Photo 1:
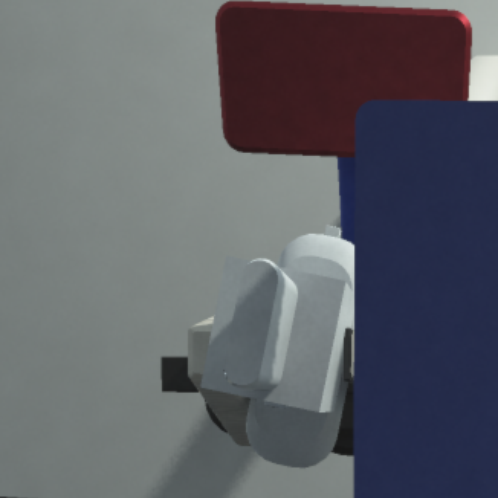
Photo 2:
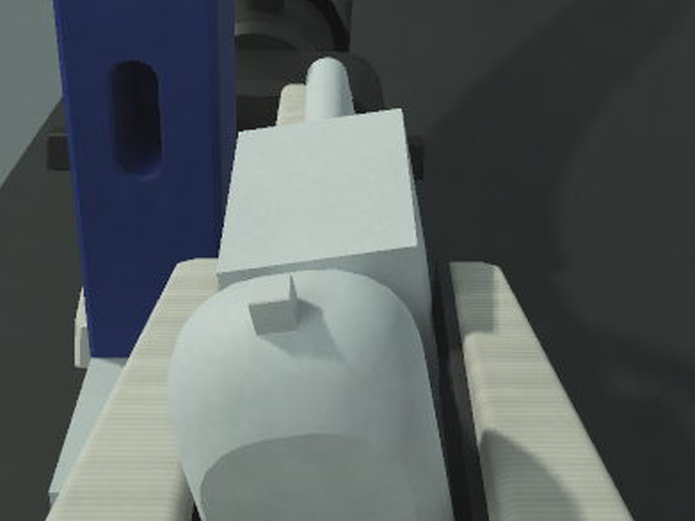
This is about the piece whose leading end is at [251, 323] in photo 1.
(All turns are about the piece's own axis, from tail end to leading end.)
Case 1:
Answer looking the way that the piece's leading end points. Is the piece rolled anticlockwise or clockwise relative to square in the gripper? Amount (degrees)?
11° anticlockwise
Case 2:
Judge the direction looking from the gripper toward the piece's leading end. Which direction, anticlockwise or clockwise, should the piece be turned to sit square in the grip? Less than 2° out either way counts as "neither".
Clockwise
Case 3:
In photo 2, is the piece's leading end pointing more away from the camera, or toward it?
Away
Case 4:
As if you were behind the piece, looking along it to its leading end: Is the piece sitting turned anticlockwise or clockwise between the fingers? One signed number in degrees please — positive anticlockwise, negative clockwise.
11
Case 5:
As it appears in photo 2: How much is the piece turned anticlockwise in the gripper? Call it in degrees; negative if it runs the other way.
11
